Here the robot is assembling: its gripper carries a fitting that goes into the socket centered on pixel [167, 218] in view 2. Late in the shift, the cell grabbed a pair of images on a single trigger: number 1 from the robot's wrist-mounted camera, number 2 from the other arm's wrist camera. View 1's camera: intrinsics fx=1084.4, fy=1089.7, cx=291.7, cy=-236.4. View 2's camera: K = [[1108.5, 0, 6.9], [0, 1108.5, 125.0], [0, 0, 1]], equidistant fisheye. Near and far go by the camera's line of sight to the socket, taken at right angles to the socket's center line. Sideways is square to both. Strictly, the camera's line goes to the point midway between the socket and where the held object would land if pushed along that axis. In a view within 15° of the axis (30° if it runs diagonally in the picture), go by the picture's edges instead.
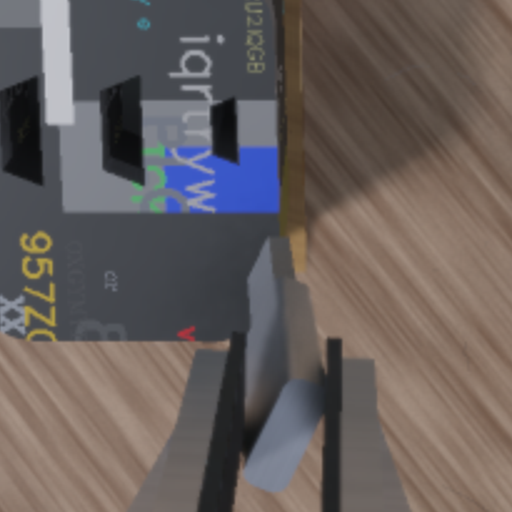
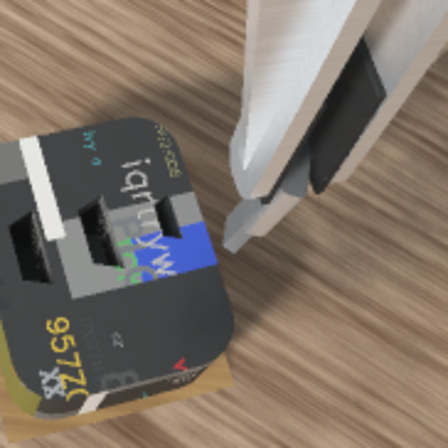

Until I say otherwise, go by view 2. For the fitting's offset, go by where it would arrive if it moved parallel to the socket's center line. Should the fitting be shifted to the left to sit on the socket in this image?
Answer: Yes

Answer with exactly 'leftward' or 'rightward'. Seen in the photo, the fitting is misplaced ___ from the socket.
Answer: rightward

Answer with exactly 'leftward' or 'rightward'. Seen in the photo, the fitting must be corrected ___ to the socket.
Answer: leftward

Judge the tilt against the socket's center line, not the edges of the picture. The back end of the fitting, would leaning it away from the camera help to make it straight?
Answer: No

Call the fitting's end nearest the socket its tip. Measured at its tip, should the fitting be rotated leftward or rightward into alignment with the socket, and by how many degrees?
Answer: Rightward, 5°

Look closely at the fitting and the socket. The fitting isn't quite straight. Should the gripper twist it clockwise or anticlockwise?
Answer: anticlockwise

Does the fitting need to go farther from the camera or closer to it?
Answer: Farther from the camera, by 2.5 mm.

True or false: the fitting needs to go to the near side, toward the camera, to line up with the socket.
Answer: False

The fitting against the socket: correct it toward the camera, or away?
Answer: away
